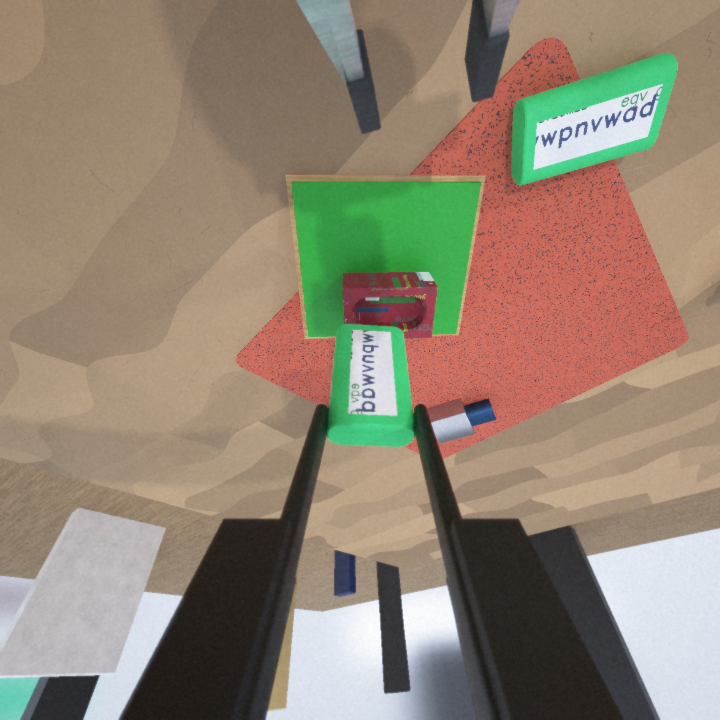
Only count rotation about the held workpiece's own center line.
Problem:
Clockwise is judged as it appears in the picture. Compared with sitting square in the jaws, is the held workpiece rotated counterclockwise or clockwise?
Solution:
Clockwise
